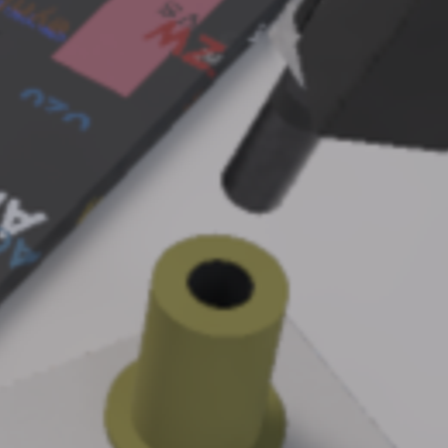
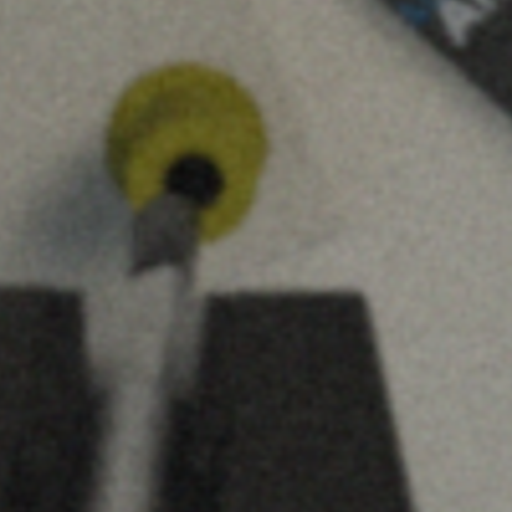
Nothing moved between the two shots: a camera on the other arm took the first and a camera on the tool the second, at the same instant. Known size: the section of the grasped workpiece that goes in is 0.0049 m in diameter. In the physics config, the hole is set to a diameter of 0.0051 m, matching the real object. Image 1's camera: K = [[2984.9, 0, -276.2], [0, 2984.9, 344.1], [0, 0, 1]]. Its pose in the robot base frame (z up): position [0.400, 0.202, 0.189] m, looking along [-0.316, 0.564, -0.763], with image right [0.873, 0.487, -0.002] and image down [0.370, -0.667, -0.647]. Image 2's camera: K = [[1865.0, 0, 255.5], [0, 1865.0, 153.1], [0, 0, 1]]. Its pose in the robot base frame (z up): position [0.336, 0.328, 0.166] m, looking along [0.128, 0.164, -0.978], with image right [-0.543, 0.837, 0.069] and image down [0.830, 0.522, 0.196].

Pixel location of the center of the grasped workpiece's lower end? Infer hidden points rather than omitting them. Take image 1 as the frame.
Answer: (250, 188)
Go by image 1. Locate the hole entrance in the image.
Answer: (220, 284)
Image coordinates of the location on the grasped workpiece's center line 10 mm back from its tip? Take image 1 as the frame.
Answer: (306, 100)
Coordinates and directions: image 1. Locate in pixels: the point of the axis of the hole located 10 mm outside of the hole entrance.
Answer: (237, 193)
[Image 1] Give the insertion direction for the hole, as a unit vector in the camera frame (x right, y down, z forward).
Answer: [0.00, 0.65, 0.76]
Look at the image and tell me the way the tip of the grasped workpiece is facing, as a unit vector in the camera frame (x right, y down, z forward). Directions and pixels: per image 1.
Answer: [-0.24, 0.57, 0.79]
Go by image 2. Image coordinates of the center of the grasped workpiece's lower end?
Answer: (169, 223)
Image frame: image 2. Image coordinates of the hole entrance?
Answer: (192, 182)
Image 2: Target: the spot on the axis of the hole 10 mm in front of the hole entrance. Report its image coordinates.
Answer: (197, 211)
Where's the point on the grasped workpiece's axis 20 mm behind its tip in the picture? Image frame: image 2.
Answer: (148, 368)
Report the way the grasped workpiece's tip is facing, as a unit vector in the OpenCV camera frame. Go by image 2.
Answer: [0.02, -0.42, 0.91]
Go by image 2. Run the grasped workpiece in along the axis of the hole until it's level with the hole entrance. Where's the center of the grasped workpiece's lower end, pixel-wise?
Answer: (165, 185)
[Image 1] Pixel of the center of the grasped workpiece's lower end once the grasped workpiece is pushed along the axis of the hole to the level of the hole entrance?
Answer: (228, 306)
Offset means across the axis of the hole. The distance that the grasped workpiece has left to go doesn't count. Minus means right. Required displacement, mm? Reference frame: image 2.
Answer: -2.2 mm
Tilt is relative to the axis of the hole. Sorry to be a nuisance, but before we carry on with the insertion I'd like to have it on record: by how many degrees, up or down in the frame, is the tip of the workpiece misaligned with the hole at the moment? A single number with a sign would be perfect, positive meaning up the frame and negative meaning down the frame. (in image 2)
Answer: +14°
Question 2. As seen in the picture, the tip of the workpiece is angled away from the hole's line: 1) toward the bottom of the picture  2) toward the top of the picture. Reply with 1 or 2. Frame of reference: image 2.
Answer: 2
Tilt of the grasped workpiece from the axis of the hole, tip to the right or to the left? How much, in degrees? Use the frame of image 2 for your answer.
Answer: 5° right
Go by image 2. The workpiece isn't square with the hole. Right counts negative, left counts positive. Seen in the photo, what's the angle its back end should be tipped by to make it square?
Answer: -5°
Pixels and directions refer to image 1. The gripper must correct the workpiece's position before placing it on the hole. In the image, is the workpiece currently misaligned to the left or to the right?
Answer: To the right
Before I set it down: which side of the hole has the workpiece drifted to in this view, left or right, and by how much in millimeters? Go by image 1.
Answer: Right, 0.9 millimeters
